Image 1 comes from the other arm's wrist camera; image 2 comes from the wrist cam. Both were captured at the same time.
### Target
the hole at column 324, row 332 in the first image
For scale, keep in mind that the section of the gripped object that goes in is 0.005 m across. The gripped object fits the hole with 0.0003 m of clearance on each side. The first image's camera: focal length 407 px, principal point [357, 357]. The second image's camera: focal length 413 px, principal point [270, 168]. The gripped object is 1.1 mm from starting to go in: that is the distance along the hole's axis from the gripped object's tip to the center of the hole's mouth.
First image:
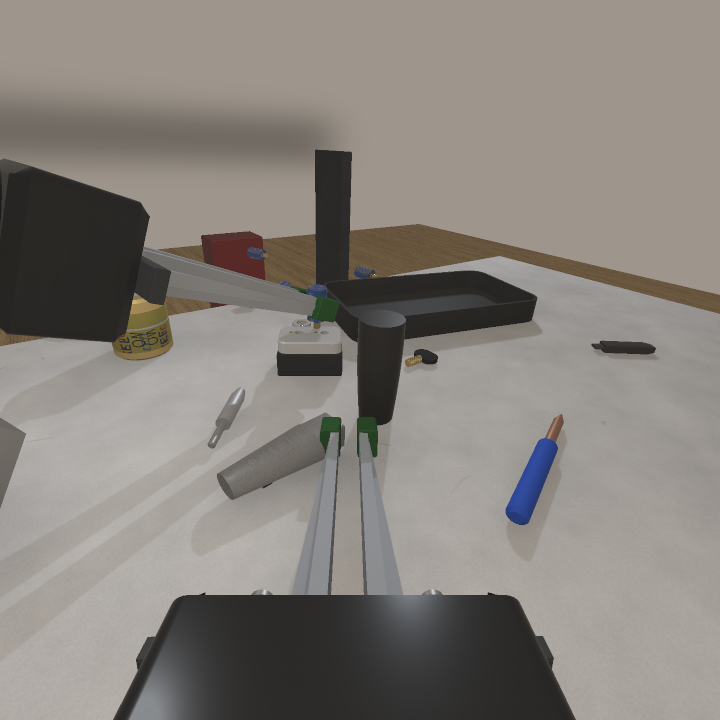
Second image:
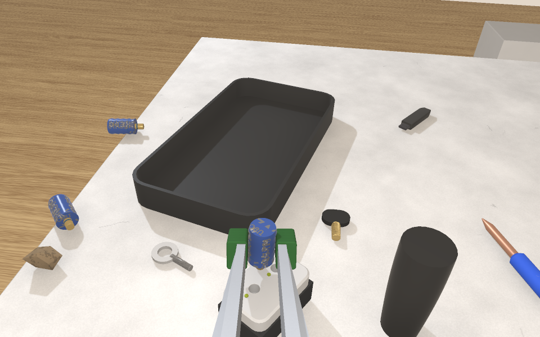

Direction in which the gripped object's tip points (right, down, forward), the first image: [-0.05, 0.87, 0.49]
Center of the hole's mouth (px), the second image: [275, 268]
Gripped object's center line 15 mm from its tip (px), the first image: [316, 307]
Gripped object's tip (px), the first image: [316, 327]
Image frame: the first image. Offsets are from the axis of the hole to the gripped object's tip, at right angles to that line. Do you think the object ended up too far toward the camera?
No
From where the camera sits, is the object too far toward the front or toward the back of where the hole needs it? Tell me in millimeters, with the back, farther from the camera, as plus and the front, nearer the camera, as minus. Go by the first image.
+6.5 mm
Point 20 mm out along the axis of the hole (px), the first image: [324, 305]
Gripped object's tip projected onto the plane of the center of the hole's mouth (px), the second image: [260, 267]
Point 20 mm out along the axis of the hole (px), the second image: [277, 241]
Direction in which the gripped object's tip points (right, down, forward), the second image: [-0.06, 0.79, 0.61]
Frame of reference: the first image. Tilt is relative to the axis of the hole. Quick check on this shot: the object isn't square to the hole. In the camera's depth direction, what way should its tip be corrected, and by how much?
Toward the camera, 2°
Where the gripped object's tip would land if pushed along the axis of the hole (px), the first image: [316, 328]
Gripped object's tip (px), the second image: [260, 266]
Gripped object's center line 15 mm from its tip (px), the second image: [261, 246]
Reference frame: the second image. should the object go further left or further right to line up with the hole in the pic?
further right
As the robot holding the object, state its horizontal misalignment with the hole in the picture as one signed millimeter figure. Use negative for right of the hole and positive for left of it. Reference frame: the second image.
+8.3 mm
